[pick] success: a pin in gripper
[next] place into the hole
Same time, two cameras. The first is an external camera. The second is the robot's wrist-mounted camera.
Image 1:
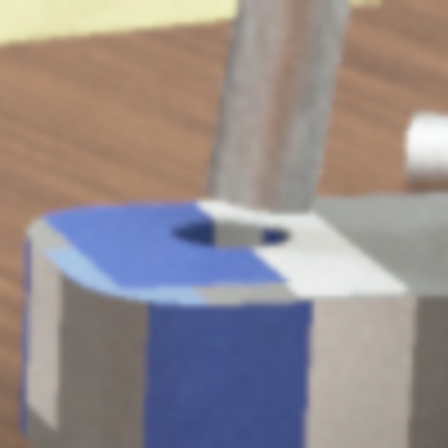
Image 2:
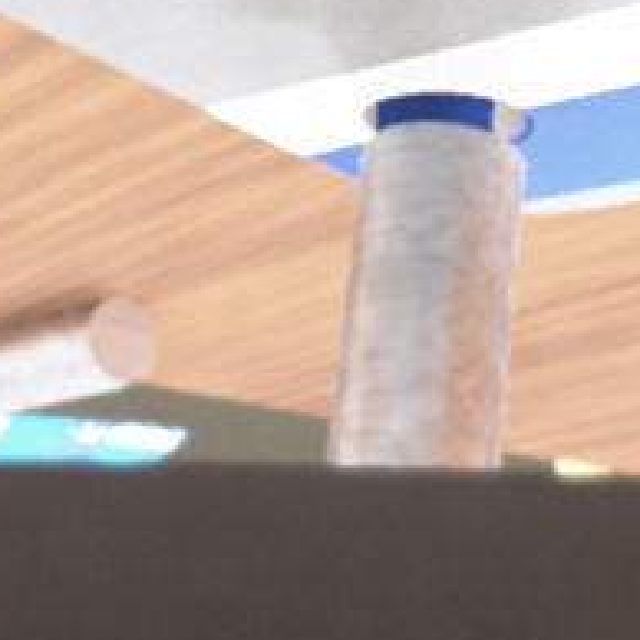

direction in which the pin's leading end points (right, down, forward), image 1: [-0.17, 0.89, 0.43]
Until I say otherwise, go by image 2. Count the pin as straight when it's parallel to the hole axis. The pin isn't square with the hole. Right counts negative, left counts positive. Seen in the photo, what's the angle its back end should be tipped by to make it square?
-4°
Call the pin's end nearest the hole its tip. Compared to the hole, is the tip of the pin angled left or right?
Right.
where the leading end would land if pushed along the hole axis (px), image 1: (256, 236)
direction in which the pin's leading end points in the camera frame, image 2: [0.09, -0.94, 0.32]
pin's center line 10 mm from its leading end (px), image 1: (276, 96)
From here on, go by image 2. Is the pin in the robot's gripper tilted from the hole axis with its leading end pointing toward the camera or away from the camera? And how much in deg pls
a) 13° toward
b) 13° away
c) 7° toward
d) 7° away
d
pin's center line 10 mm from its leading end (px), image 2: (429, 302)
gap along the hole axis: 3.4 mm
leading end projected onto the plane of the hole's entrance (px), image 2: (445, 110)
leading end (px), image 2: (444, 160)
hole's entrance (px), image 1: (231, 233)
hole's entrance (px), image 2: (444, 124)
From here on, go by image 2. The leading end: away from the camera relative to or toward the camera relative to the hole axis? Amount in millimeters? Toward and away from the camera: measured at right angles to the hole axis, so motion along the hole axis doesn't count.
2.5 mm toward
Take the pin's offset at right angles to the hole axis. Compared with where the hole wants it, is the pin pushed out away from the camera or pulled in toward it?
Pulled in
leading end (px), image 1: (258, 200)
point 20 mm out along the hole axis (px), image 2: (437, 416)
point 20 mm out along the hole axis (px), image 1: (241, 24)
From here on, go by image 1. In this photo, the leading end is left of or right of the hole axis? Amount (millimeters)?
2.4 mm right
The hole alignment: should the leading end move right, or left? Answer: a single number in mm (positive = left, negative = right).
2.4
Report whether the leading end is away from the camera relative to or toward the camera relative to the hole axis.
toward
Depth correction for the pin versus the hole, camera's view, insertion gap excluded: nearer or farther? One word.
farther
